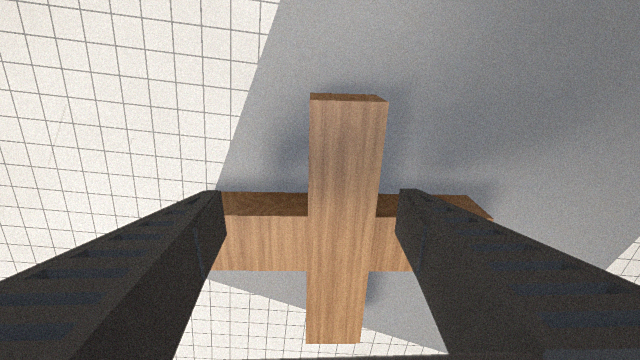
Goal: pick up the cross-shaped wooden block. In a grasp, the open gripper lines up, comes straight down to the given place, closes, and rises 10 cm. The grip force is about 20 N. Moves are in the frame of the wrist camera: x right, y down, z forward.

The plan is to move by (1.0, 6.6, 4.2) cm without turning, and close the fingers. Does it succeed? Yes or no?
Yes
